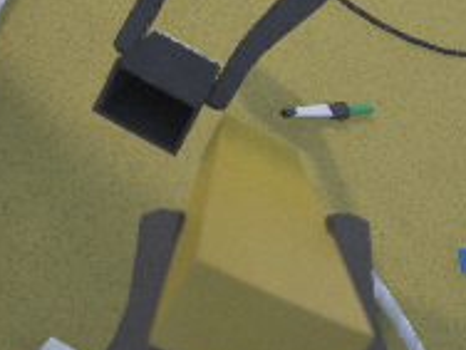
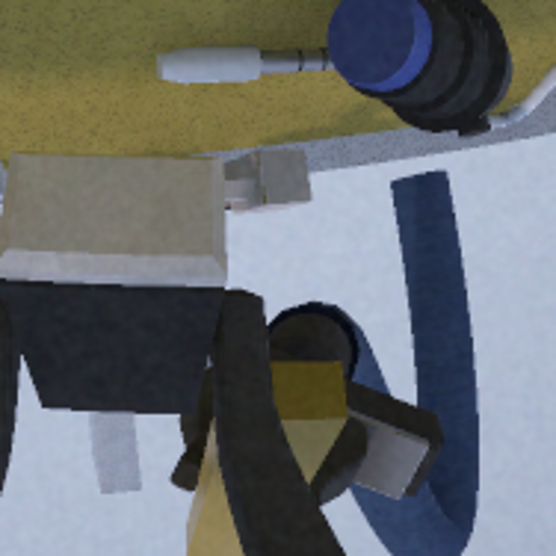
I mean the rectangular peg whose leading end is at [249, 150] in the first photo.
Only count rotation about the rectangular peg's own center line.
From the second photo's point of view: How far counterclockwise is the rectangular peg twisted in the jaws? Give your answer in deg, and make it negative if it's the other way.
26.5
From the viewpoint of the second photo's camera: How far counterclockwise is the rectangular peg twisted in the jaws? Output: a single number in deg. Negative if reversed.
26.5
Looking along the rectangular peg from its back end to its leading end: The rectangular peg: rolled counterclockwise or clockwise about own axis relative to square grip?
Clockwise
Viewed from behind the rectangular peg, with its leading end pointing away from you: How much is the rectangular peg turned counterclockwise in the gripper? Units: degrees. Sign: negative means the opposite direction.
-26.5
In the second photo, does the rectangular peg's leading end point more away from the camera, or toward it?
Toward
